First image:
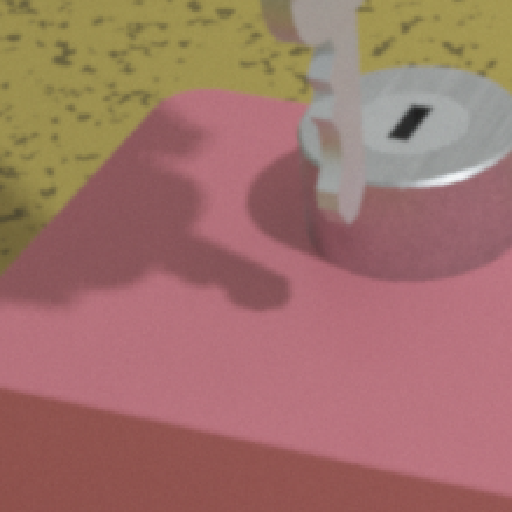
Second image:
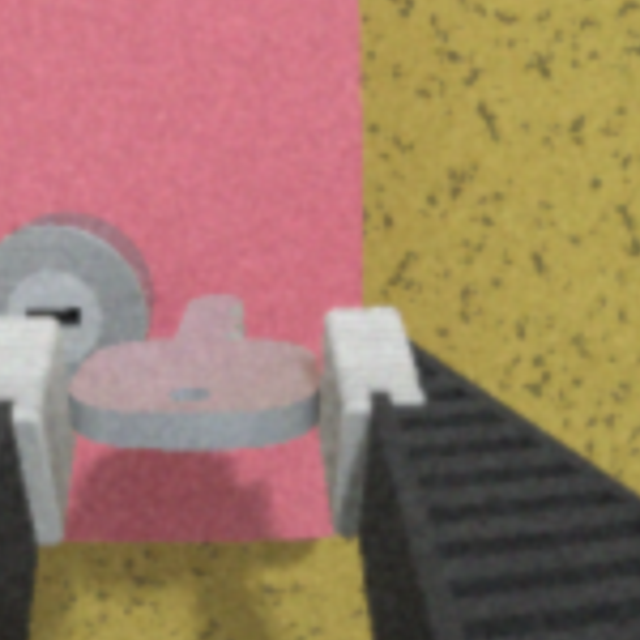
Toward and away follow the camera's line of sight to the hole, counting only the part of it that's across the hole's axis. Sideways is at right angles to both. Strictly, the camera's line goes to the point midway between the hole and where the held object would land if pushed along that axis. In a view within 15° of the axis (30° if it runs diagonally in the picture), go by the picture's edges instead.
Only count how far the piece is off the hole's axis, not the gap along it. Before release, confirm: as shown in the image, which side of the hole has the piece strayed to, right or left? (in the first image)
Left
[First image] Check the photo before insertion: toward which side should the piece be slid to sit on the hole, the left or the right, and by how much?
The right, 8.6 mm
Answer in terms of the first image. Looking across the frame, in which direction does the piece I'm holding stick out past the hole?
To the left.
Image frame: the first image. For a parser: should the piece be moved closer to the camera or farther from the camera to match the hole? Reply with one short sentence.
It should be moved farther from the camera.
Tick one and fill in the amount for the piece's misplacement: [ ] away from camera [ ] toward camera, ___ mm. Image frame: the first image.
Toward camera, 22.4 mm
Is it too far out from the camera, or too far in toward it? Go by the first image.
Too far in toward the camera, 22.4 mm.
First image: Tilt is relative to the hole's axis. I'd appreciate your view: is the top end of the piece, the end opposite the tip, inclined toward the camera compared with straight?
No
